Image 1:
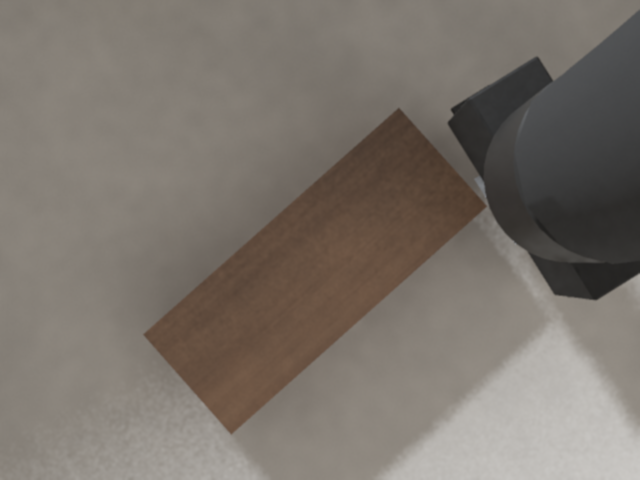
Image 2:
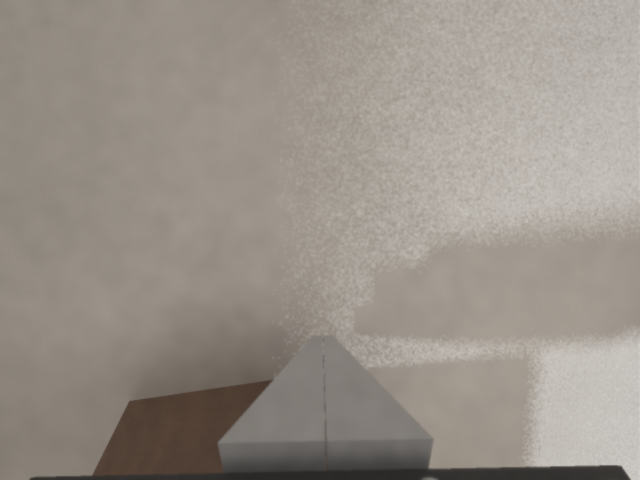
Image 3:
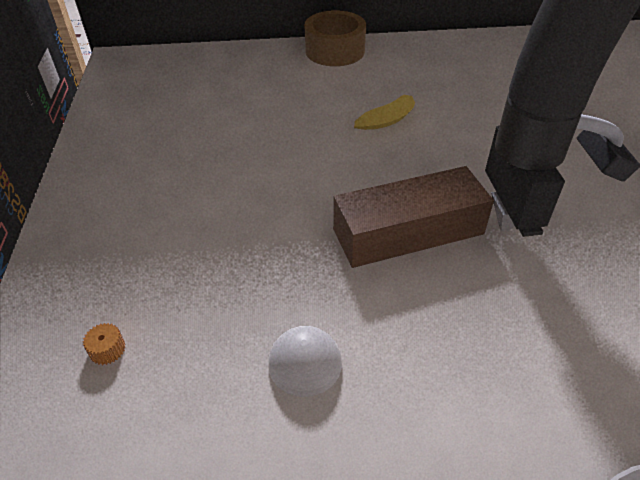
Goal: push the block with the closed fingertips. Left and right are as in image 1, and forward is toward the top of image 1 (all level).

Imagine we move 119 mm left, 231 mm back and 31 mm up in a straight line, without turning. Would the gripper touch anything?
Yes.
